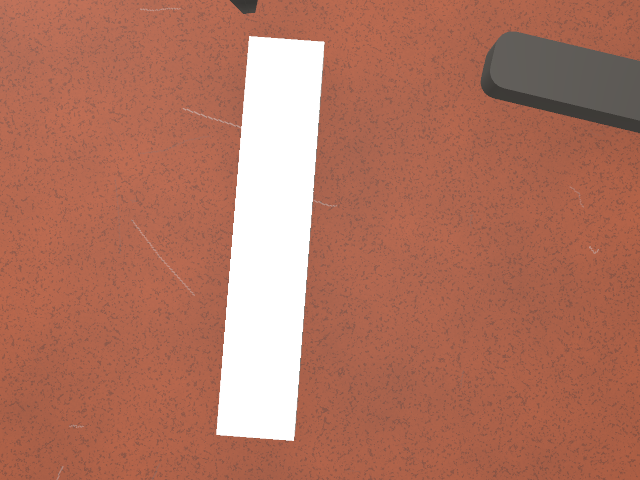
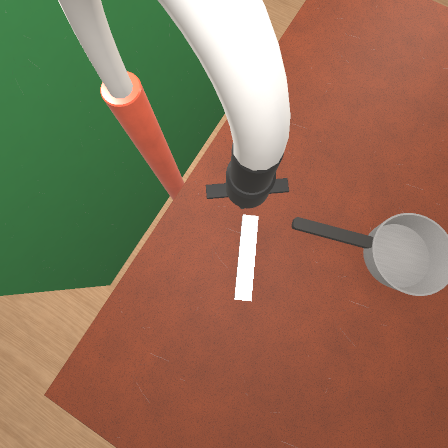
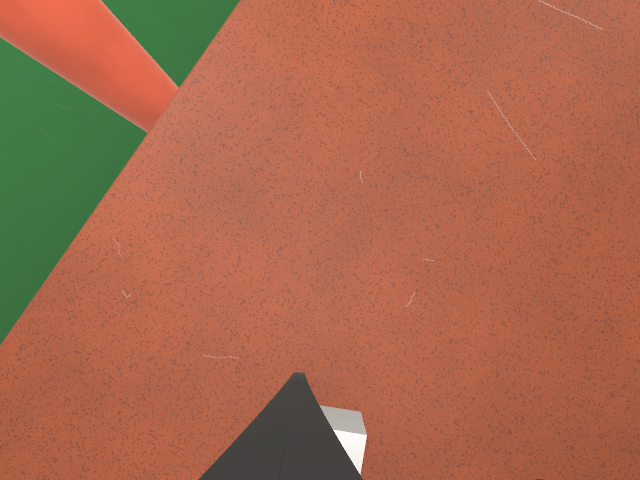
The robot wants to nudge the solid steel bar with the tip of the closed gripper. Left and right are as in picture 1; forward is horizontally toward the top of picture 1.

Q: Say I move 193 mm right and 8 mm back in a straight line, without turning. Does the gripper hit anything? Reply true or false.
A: false
